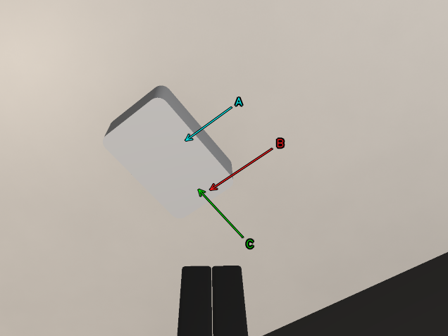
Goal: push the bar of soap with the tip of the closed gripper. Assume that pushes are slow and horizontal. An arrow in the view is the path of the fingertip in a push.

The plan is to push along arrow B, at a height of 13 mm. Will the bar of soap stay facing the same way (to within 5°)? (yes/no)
no

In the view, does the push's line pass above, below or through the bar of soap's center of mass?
Below it

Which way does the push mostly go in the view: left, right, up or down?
left
